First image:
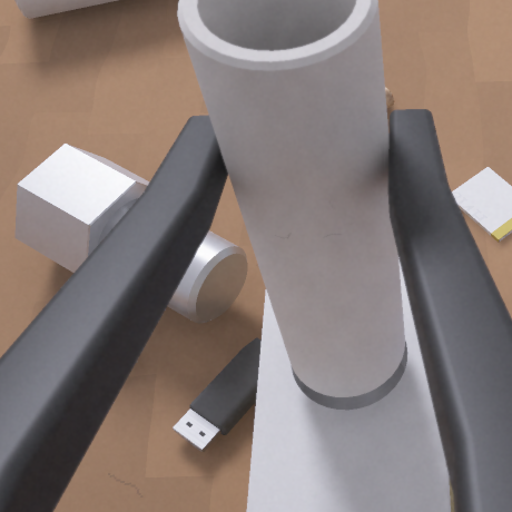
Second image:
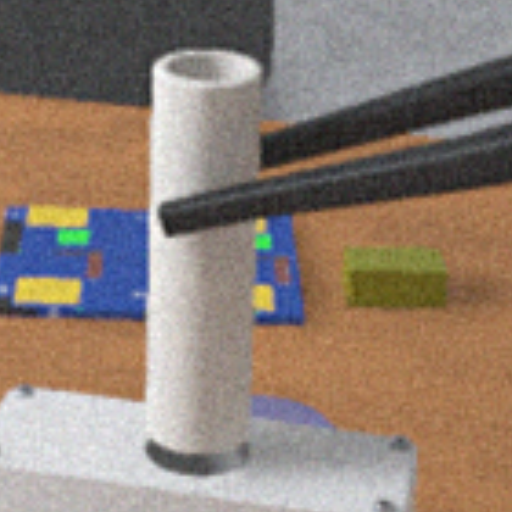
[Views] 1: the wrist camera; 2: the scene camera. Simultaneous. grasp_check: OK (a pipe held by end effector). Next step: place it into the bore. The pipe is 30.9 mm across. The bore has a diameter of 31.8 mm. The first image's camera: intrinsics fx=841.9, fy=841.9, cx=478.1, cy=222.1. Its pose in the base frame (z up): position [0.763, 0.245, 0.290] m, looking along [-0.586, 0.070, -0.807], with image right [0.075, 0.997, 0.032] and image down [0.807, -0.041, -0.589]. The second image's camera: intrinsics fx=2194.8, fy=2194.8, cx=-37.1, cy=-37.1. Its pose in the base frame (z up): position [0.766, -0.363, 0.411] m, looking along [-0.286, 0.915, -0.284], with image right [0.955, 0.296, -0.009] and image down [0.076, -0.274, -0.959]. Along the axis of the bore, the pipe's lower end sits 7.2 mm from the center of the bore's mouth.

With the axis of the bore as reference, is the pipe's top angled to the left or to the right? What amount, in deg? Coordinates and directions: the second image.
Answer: 0°
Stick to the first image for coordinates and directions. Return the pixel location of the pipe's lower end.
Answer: [347, 343]
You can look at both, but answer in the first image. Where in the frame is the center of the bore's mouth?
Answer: [349, 355]
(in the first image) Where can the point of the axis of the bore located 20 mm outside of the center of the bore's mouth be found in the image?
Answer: [342, 319]
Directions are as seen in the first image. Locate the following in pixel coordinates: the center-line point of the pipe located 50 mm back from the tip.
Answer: [325, 236]
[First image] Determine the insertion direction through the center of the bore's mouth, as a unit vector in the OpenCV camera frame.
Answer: [-0.03, 0.59, 0.81]
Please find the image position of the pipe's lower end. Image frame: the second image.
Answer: [197, 428]
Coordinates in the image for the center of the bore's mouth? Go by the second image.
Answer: [196, 450]
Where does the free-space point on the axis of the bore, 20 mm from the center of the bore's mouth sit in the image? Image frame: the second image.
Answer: [198, 390]
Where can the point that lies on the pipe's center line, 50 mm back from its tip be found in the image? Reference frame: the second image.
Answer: [202, 276]
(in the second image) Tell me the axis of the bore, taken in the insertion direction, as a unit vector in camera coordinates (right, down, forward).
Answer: [0.01, 0.96, 0.28]
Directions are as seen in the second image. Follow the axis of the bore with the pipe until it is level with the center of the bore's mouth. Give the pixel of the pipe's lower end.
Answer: [197, 450]
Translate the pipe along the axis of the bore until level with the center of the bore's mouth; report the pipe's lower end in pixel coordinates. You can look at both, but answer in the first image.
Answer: [349, 356]
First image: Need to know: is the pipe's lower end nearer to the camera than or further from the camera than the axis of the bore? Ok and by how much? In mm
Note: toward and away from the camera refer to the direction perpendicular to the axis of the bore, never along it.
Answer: 0 mm
